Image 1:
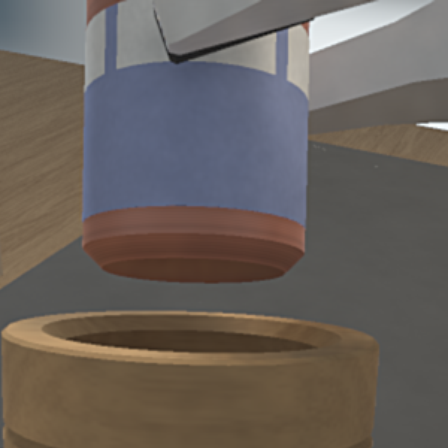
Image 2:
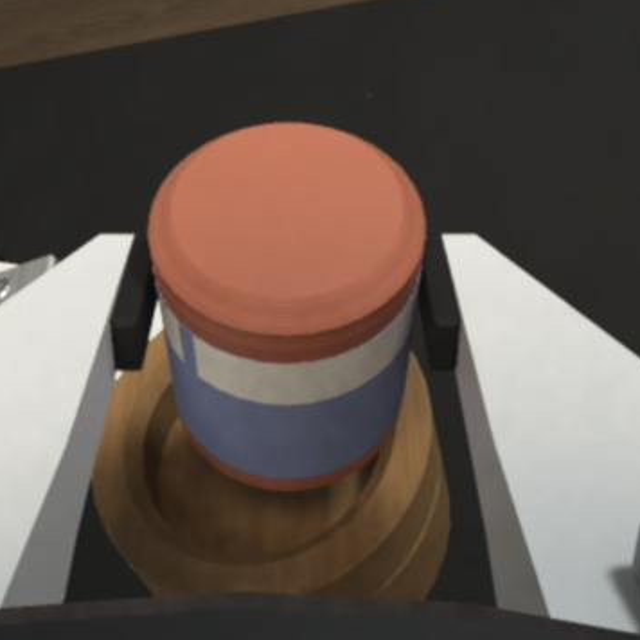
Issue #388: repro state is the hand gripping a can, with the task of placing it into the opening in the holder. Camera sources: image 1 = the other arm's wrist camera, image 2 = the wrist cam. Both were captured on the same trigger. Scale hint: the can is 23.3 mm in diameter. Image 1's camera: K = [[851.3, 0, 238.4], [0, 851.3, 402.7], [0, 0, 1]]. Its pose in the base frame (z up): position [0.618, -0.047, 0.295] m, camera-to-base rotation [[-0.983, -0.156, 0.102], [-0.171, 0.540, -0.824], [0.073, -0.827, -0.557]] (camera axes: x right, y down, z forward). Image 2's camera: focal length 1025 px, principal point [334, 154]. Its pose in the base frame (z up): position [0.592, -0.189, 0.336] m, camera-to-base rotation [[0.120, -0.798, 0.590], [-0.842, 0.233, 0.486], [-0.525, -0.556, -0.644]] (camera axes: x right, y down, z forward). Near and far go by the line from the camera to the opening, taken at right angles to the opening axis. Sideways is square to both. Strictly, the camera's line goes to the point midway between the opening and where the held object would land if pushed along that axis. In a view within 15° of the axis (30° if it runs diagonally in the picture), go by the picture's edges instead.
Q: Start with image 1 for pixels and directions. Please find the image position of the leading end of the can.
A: [193, 271]
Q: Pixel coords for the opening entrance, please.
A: [193, 330]
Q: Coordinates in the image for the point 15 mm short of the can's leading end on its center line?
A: [196, 129]
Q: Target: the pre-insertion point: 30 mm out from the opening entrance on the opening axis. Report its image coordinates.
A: [202, 15]
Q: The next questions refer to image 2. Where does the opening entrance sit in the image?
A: [258, 426]
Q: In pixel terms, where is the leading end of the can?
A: [290, 393]
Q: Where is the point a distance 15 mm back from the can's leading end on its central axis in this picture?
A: [289, 309]
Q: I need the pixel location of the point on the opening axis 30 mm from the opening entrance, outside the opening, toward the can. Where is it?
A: [181, 260]
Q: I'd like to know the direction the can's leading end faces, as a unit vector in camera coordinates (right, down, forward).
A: [-0.02, 0.70, 0.72]
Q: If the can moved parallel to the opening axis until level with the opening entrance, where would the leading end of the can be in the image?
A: [300, 420]
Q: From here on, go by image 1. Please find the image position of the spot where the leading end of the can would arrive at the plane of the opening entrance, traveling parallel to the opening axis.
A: [192, 325]
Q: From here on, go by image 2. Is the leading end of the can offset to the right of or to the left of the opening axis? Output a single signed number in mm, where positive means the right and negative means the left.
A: 4.5
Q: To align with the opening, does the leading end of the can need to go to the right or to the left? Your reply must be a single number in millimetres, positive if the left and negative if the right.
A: 4.5
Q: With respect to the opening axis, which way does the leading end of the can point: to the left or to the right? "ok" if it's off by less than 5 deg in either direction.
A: left
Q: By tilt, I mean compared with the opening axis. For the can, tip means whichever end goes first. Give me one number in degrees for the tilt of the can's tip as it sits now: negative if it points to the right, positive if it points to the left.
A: +10°
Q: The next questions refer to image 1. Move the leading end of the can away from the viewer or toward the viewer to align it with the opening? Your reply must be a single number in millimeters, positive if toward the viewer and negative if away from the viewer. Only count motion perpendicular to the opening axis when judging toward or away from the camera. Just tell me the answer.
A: 4.7
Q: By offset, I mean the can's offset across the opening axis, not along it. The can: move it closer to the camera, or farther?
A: Closer
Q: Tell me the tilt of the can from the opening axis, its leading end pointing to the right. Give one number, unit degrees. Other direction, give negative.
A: 1
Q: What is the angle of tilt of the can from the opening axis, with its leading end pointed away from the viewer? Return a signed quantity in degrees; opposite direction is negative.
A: -11
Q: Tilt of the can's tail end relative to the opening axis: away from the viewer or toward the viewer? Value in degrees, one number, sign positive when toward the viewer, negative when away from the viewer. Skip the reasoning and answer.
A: -11
